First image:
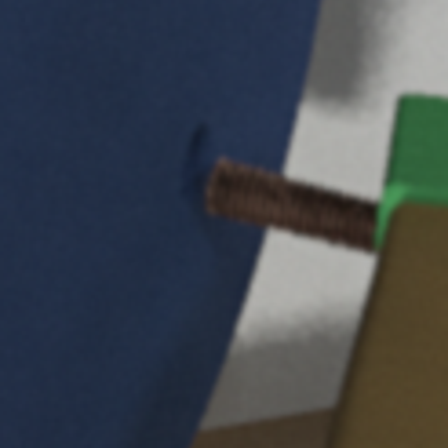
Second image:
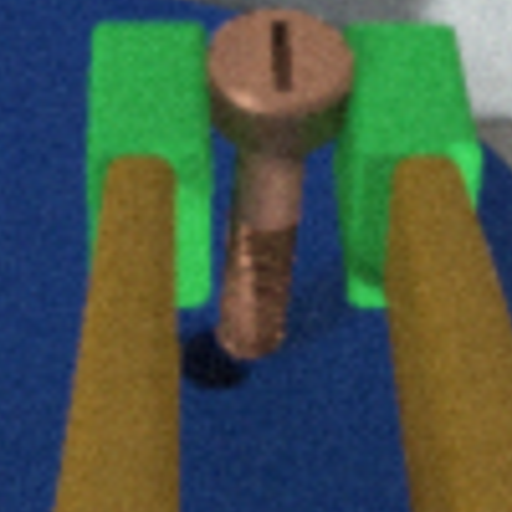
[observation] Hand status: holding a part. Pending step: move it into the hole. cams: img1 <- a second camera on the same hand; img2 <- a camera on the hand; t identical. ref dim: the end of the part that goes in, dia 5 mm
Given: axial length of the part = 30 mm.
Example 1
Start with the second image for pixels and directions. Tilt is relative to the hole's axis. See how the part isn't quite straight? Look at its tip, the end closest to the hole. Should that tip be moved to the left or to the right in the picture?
Right
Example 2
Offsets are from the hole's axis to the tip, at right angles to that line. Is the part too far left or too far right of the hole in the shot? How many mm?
Right, 2 mm
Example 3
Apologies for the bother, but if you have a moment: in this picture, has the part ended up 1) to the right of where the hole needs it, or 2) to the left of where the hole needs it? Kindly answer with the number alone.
1
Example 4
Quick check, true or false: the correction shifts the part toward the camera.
True
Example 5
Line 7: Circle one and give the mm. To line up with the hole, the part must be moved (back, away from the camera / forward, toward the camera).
Forward, toward the camera, 1 mm
